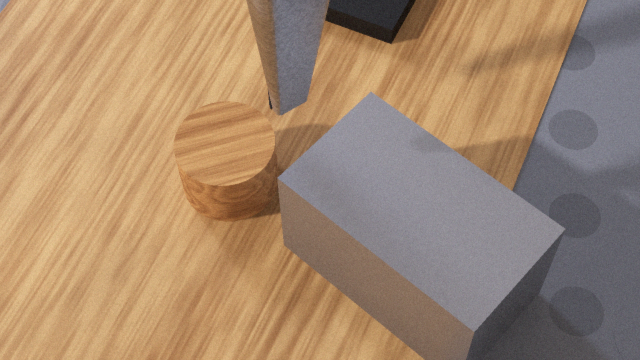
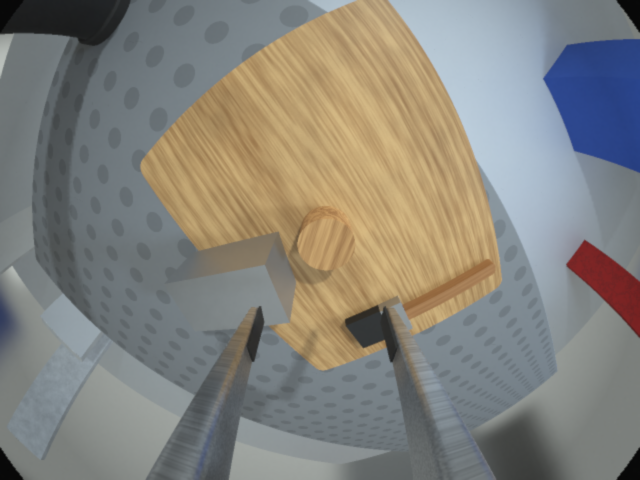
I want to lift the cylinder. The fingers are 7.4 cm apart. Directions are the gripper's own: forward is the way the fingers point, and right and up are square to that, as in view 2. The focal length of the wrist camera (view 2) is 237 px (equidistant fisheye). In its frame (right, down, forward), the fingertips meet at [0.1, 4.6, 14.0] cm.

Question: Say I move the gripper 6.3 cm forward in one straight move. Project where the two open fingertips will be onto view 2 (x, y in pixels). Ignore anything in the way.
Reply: [278, 262] and [366, 263]

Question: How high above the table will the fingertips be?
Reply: 4.3 cm

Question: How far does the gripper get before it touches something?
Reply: About 4.3 cm

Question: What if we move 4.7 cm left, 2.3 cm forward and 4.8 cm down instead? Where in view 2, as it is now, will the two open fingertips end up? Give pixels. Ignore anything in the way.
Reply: [224, 332] and [309, 337]

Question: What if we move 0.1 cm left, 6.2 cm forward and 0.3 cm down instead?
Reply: [277, 265] and [364, 265]

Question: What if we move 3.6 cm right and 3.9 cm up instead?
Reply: [320, 260] and [449, 259]

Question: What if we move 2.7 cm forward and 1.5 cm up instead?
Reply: [268, 271] and [376, 271]
